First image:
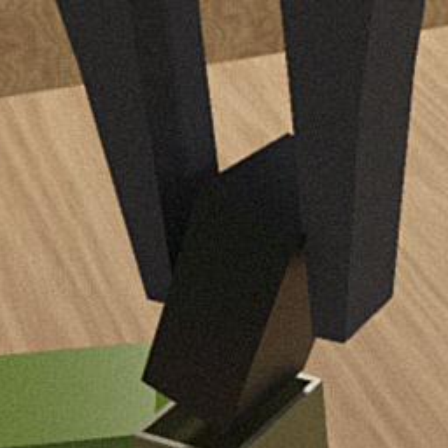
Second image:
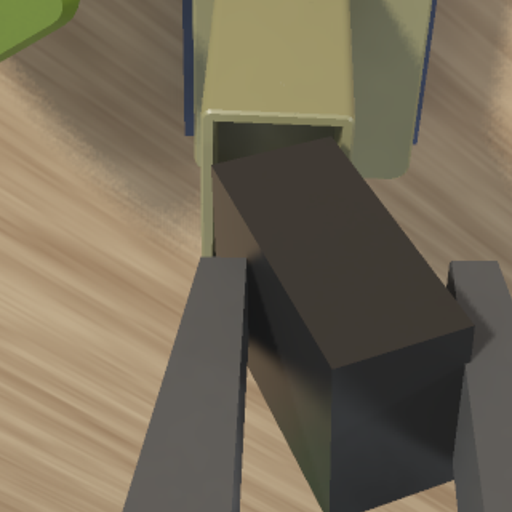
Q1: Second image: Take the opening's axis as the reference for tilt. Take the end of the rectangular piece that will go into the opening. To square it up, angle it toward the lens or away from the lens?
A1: Toward the lens

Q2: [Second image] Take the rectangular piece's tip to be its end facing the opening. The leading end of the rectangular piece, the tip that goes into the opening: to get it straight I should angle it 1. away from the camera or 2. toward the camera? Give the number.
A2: 2

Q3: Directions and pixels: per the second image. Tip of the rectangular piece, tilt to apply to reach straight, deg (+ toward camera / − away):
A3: 5°

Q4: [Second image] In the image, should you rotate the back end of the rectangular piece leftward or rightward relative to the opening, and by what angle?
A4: Leftward, 23°

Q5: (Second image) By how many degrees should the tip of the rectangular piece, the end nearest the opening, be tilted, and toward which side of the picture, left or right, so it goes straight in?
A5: 23° to the right

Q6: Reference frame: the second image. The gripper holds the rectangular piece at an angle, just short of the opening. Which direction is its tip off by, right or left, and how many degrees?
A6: Left, 23 degrees

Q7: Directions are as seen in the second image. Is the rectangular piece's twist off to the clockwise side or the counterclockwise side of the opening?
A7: counterclockwise
